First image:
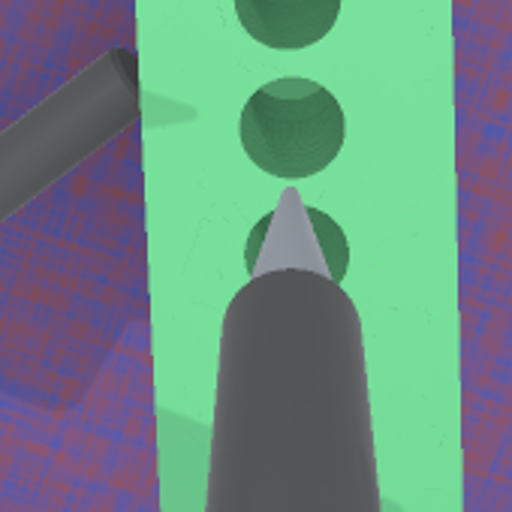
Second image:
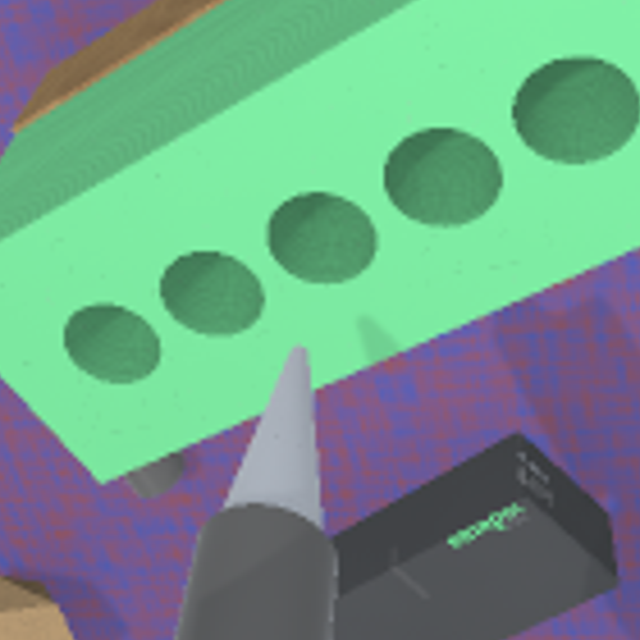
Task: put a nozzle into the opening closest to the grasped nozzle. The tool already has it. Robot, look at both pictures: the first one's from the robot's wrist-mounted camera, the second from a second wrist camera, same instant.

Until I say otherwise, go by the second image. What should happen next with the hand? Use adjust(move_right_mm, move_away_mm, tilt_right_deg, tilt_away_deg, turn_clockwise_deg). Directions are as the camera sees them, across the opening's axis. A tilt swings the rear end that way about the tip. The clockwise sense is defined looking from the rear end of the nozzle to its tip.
adjust(0.4, -1.0, 0, 0, 0)
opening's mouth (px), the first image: (292, 128)
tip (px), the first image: (290, 195)
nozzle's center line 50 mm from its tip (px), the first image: (292, 465)
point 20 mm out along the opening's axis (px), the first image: (294, 191)
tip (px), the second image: (299, 353)
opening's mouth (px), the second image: (321, 239)
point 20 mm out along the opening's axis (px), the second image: (305, 332)
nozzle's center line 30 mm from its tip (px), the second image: (267, 550)
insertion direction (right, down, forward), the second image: [0.19, -0.47, 0.86]
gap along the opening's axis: 22.8 mm
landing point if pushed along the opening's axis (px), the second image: (317, 244)
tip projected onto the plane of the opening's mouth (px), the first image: (288, 121)

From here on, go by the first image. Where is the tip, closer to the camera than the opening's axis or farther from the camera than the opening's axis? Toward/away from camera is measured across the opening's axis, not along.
closer

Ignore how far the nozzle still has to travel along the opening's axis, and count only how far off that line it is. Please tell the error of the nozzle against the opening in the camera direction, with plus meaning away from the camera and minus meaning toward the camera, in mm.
-0.9 mm
